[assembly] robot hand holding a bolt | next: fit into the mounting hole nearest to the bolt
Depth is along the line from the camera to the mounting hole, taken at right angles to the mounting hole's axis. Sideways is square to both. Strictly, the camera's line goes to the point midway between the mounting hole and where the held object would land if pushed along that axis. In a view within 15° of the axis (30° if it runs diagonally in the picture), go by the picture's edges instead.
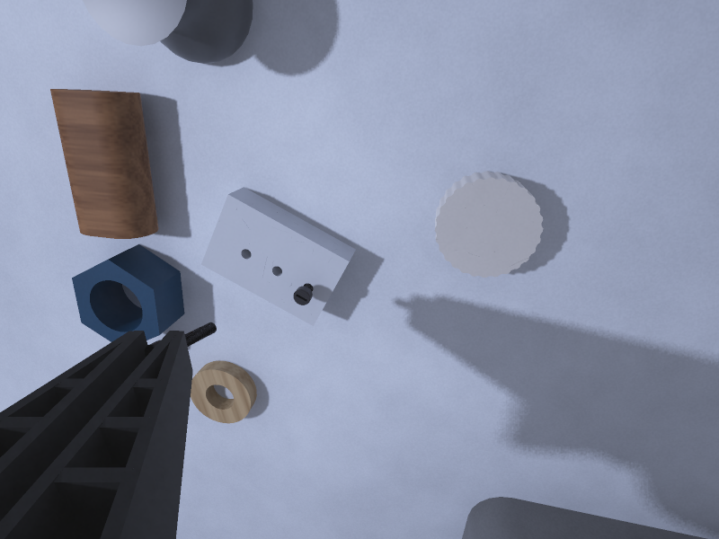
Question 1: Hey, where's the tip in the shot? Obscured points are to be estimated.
[212, 327]
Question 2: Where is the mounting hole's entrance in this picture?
[277, 271]
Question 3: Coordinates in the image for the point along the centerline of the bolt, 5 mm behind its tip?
[197, 334]
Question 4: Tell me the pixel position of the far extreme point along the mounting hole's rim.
[274, 274]
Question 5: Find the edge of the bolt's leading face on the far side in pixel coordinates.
[209, 330]
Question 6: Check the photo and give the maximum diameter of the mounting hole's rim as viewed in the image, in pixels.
11 px
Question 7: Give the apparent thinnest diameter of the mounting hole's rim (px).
9 px
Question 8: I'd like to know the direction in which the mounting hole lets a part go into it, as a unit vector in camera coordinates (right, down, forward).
[0.18, -0.36, 0.91]
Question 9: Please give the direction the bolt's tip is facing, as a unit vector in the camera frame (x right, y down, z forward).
[0.40, -0.23, 0.89]
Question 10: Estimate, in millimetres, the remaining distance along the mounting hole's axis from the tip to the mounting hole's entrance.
38.8 mm
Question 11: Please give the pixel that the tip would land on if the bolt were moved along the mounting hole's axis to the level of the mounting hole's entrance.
[268, 270]
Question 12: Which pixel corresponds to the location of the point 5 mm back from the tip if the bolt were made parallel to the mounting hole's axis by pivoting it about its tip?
[202, 337]
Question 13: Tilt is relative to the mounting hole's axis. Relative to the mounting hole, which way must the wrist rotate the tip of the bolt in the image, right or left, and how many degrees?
Left, 15 degrees
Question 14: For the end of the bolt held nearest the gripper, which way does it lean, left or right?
left
